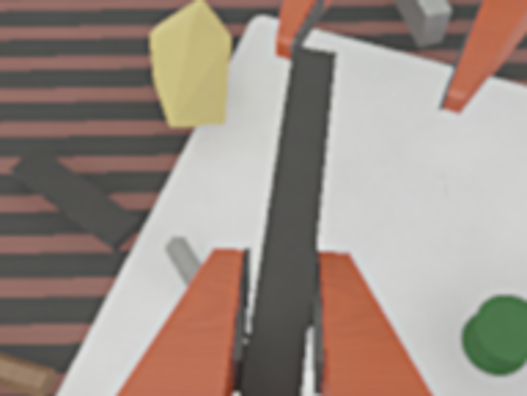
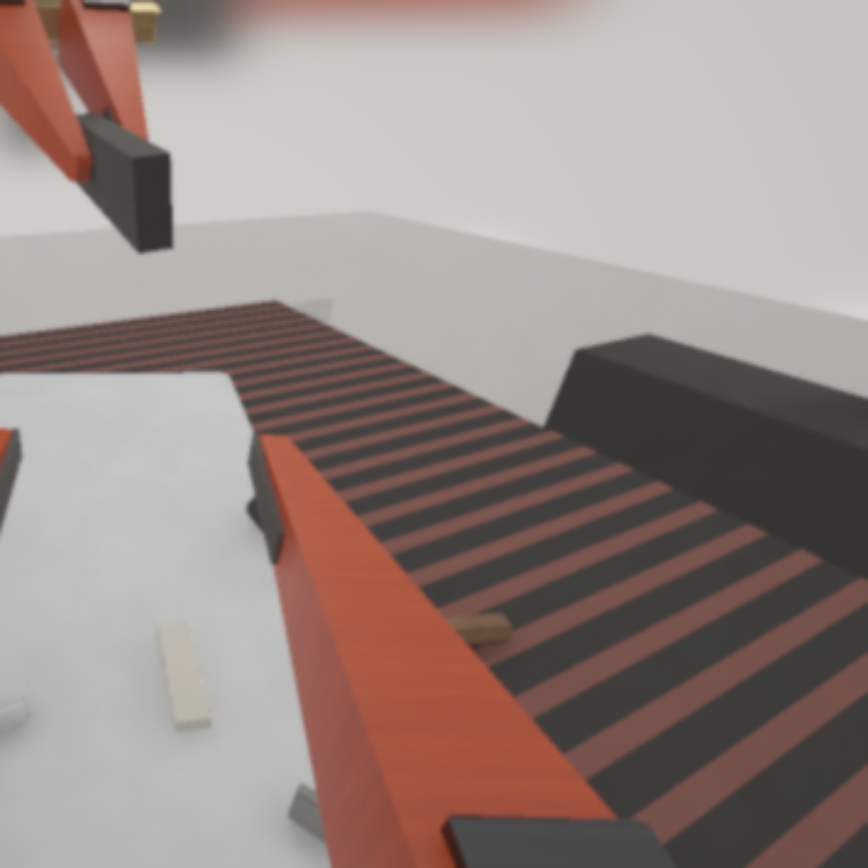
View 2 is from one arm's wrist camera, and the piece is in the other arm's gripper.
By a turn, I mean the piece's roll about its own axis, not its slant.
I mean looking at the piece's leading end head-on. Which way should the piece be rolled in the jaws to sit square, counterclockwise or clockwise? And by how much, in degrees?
6 degrees clockwise
